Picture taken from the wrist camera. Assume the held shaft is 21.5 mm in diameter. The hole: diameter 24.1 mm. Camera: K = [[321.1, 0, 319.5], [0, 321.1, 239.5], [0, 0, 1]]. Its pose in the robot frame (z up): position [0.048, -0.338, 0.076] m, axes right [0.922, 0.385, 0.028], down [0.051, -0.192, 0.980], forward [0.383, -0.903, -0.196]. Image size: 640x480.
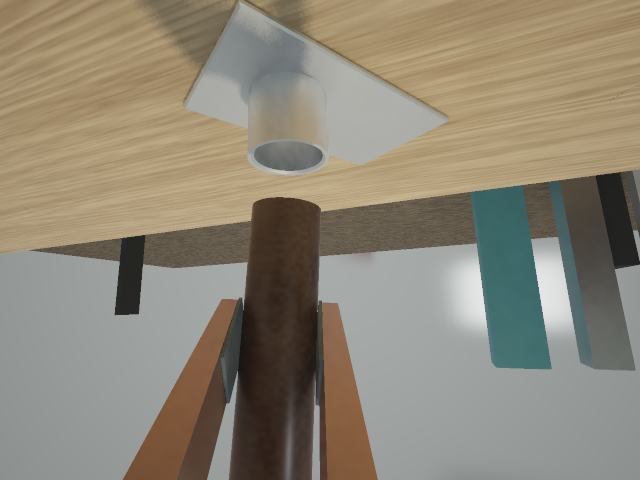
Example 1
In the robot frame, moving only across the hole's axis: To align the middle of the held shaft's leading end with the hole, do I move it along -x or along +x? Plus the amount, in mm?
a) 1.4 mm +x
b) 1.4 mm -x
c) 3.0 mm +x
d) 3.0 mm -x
c
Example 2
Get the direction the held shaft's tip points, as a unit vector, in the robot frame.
[0.07, 0.00, -1.00]
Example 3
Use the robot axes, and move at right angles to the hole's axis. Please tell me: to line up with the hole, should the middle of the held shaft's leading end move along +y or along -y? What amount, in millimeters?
7.6 mm -y
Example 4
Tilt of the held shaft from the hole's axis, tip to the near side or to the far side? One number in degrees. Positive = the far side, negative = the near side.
+1.4
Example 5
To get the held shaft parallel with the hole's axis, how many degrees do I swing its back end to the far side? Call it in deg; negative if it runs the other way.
+1.4
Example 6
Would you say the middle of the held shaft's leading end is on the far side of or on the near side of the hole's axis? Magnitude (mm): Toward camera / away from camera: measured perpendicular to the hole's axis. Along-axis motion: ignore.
8.2 mm to the near side
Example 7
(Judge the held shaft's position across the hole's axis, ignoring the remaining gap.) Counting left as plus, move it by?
-0.7 mm
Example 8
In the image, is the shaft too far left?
Yes
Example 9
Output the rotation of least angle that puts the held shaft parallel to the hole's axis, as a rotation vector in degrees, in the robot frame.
[0, 4, 0]
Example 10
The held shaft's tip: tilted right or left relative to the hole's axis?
right
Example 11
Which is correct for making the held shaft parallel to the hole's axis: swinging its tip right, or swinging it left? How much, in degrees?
3.7° left
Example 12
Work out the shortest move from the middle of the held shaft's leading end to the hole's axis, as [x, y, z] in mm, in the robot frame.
[3.0, -7.6, 0.0]
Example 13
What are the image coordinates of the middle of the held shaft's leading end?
(287, 209)
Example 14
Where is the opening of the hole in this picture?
(288, 159)
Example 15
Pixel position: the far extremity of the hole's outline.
(288, 173)
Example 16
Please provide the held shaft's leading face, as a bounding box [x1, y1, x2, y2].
[252, 197, 321, 219]
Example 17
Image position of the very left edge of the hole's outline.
(253, 158)
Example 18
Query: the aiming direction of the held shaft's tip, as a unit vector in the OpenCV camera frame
[0.03, -0.97, 0.23]
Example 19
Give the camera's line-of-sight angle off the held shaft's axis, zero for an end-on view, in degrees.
71.8
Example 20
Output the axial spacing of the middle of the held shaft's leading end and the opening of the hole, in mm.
20.7
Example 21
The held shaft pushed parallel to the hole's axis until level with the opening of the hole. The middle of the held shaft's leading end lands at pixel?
(286, 148)
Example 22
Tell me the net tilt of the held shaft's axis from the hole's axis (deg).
3.9
